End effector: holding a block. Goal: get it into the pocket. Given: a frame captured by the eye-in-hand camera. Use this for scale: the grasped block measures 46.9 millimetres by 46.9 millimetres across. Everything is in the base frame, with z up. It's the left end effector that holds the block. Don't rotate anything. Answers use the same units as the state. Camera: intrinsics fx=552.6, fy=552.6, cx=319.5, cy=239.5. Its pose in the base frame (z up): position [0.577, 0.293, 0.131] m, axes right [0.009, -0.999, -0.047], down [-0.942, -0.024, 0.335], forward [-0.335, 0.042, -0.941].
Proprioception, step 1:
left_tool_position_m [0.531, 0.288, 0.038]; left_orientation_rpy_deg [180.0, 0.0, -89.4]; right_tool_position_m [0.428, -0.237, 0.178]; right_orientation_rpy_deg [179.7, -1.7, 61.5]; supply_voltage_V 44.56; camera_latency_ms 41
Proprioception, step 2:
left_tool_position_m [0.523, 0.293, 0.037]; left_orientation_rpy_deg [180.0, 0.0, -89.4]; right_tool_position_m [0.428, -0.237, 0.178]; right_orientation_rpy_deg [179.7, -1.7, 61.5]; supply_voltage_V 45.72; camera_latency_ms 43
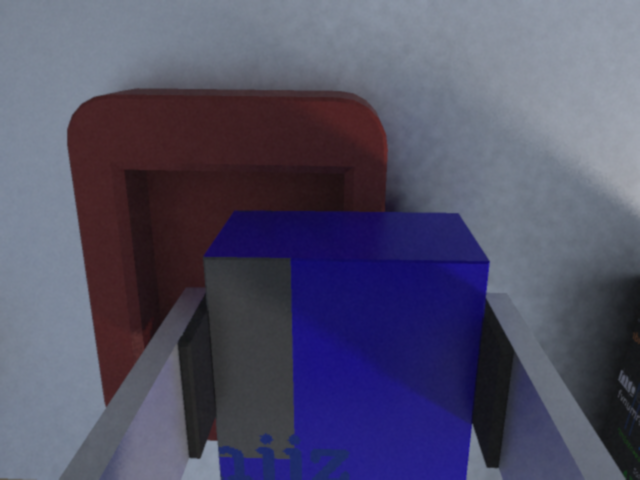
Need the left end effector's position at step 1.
[0.531, 0.288, 0.038]
